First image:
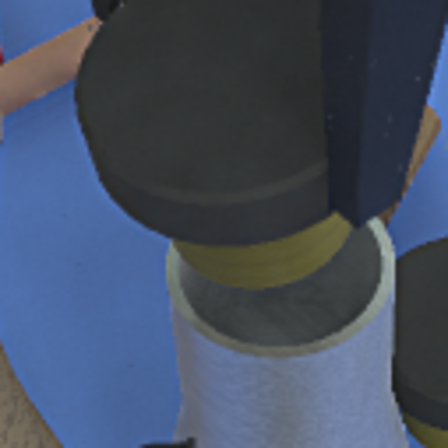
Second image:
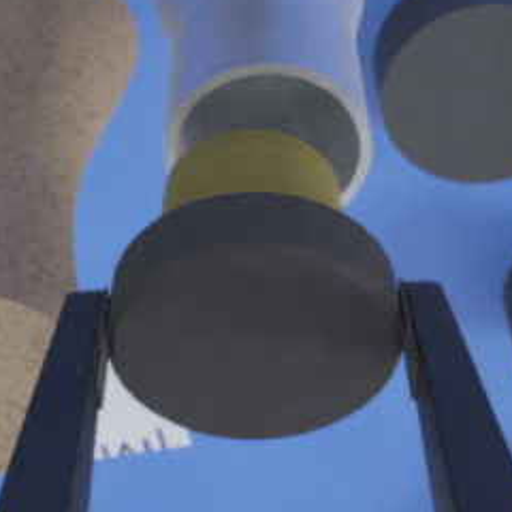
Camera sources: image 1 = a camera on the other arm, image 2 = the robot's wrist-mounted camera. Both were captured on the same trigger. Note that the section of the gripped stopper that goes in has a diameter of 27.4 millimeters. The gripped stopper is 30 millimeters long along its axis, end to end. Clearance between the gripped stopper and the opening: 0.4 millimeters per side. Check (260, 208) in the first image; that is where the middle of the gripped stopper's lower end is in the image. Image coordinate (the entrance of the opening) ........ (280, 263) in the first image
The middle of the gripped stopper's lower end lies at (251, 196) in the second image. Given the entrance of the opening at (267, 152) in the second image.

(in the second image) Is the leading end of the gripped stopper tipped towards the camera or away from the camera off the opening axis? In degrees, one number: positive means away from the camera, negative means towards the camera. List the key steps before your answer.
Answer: If it were straight, the gripped stopper would be seen about 36° from end-on
It's seen about 43° from end-on
Its rear end leans 43 - 36 = 7° away from the camera, so its leading end points towards the camera
So: -7

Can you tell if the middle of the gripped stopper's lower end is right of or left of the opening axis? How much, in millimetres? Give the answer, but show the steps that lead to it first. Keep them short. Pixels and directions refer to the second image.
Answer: Leading end at (251, 196), opening at (267, 152)
Gap along the axis ≈ 10.3 mm
Pushed straight in, it lands at (249, 156)
Its miss has a component of 18.2 px left
Scale that way ≈ 6.57 px/mm
Offset = 18.2 / 6.57 = 2.8 mm
So: left, 2.8 mm
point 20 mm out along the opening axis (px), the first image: (275, 170)
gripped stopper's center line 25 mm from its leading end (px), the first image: (234, 93)
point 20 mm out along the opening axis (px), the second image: (272, 233)
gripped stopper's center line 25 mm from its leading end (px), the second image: (254, 326)
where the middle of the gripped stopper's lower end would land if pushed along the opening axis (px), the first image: (263, 254)
